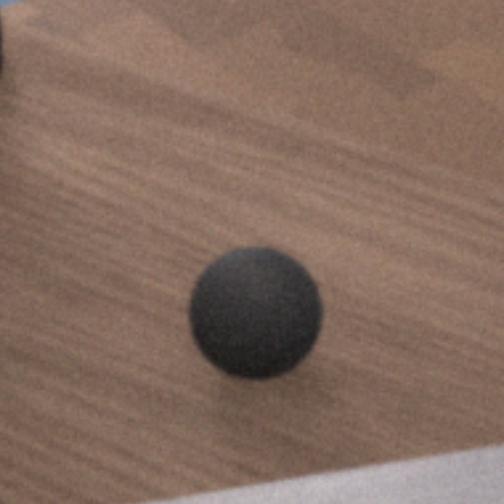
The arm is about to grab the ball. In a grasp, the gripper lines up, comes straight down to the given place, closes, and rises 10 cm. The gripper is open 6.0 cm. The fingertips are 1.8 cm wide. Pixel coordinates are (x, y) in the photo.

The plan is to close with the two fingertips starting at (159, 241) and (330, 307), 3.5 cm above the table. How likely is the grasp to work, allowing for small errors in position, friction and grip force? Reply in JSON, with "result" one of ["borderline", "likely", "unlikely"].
{"result": "unlikely"}
